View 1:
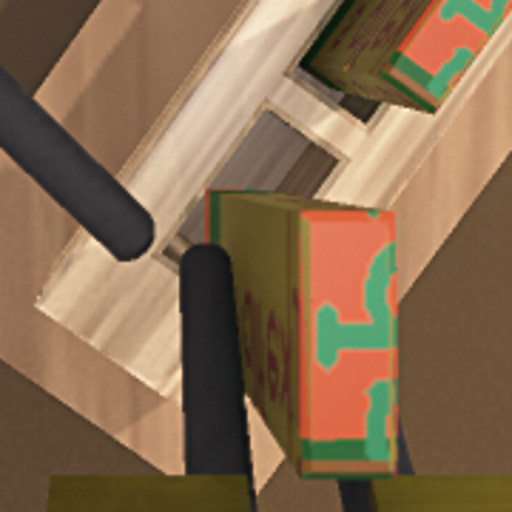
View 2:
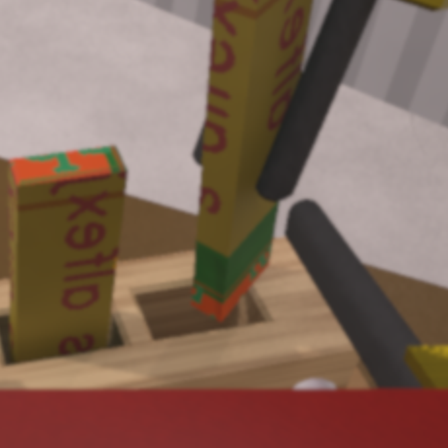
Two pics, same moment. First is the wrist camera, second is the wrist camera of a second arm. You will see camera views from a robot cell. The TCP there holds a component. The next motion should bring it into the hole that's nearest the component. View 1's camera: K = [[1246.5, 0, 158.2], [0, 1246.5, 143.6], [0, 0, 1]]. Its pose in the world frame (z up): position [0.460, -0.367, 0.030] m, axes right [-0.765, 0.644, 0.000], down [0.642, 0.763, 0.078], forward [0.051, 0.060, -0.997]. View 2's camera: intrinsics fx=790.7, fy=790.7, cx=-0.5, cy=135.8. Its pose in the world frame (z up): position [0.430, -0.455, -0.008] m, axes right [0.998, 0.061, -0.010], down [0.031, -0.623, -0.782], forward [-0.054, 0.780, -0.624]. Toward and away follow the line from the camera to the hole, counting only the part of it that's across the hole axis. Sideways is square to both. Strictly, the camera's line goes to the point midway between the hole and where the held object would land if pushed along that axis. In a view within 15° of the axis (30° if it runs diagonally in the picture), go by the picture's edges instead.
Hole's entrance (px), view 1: [251, 208]
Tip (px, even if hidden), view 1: [230, 260]
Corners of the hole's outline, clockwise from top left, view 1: [266, 107], [341, 161], [235, 307], [161, 254]
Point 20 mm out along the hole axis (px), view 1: [262, 228]
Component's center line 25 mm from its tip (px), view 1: [253, 276]
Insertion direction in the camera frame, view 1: [0.00, -0.08, 1.00]
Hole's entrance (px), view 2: [199, 304]
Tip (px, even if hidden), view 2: [230, 286]
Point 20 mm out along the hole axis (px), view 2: [214, 240]
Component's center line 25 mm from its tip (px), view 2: [240, 206]
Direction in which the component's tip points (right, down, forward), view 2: [0.11, 0.76, 0.65]
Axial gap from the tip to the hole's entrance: 2.3 mm
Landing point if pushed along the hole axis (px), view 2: [228, 293]
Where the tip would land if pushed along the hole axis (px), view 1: [229, 257]
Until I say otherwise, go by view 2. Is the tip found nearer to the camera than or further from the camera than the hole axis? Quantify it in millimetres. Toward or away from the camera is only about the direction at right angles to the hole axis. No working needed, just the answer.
Further, 5.4 mm
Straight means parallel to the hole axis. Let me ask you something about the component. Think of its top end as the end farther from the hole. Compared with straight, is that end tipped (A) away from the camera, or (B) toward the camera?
B
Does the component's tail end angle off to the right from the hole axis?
No
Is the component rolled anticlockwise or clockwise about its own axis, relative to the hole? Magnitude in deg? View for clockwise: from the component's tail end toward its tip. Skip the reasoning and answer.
Anticlockwise, 36 degrees
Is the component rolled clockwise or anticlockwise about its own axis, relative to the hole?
Anticlockwise
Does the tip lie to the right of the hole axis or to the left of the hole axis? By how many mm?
Right, 5.3 mm
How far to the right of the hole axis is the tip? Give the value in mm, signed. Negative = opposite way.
5.3
